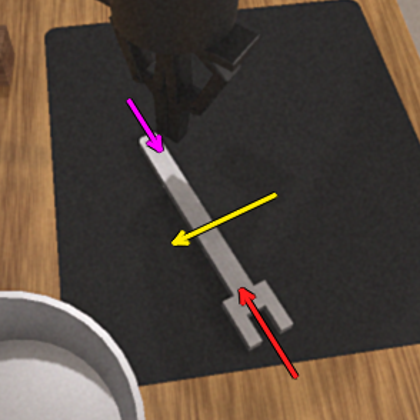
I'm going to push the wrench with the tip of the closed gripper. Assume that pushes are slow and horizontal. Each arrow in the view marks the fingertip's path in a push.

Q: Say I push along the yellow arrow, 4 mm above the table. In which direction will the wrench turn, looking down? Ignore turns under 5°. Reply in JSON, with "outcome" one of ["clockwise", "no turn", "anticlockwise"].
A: {"outcome": "anticlockwise"}
